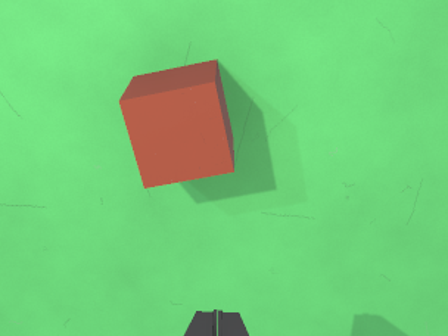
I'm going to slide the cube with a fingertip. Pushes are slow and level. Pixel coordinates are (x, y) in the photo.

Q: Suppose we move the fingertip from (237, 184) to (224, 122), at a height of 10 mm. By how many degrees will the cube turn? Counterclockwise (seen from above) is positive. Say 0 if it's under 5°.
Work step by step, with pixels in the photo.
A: In the photo, it goes mostly up.
The center of mass is at (181, 122). Projected to the push's height, it's at (183, 115).
The push's line passes right of the center of mass.
Pushing up, right of the center of mass, turns it counterclockwise.
Answer: 30
